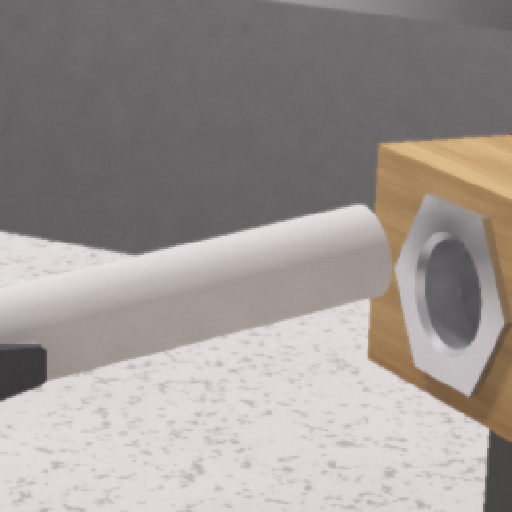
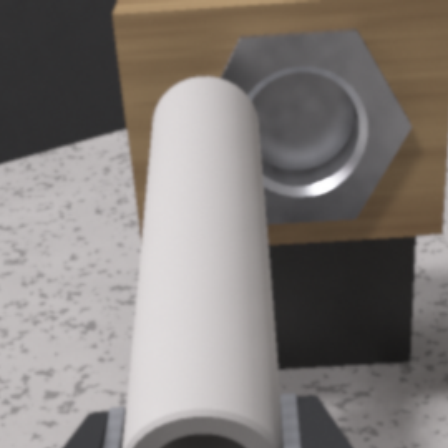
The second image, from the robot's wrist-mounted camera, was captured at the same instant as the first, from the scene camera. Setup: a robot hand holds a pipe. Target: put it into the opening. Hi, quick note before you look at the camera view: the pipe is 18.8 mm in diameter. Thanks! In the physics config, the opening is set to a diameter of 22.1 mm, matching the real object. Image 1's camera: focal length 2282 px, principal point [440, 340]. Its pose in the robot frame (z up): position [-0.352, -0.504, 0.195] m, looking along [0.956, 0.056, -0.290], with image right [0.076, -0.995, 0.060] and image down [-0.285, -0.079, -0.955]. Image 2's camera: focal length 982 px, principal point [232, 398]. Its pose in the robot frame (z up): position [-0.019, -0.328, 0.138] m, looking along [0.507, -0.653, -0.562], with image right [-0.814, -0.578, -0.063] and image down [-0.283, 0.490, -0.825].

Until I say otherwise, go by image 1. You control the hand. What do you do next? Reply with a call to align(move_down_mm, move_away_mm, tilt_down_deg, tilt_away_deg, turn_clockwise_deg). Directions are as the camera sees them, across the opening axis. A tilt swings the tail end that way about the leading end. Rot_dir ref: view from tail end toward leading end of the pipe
align(10.3, -15.0, -7, -2, 0)
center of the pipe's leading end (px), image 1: [367, 250]
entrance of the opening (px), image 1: [447, 294]
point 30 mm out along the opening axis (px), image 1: [312, 309]
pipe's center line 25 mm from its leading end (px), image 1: [256, 277]
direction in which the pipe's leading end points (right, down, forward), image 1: [0.85, -0.23, 0.47]
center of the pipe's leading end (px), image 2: [205, 127]
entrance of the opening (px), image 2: [301, 133]
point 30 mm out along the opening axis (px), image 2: [313, 196]
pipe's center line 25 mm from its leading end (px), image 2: [205, 200]
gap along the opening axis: 8.4 mm
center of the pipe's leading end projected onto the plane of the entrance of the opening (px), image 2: [206, 112]
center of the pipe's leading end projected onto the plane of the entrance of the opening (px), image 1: [403, 247]

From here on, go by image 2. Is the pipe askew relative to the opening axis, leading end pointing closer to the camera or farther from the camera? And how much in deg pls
7.8 degrees closer

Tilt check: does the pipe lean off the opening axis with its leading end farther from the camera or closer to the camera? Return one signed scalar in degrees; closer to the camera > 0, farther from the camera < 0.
7.8
